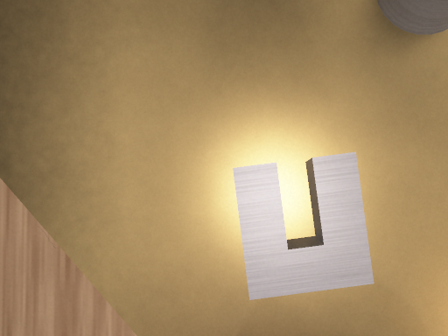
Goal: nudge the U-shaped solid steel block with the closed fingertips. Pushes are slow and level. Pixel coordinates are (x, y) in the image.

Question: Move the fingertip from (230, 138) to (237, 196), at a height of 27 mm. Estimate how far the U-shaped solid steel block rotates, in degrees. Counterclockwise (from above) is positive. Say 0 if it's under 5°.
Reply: 16
